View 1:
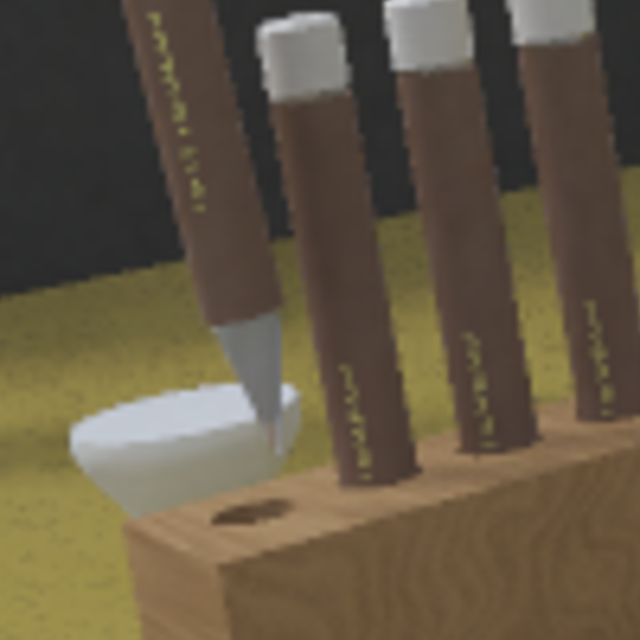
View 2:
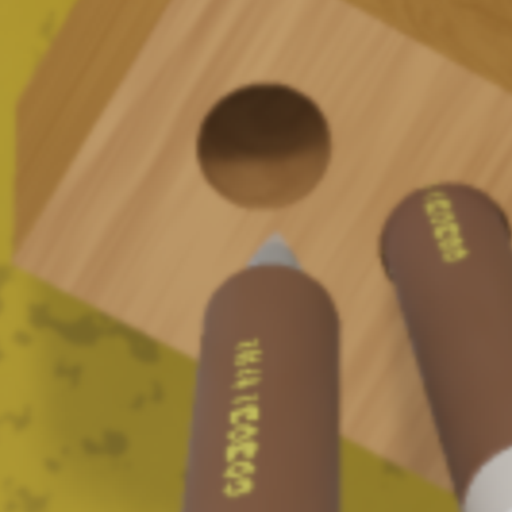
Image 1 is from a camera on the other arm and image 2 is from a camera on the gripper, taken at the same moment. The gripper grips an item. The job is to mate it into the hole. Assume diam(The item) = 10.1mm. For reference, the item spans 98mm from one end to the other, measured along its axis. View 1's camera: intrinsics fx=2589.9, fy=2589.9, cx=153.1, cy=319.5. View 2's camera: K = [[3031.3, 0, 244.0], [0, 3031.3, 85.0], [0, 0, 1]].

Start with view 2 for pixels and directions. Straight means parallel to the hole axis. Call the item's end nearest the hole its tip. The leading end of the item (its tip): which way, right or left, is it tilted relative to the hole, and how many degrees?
Right, 5°
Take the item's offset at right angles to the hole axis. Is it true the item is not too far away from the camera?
No
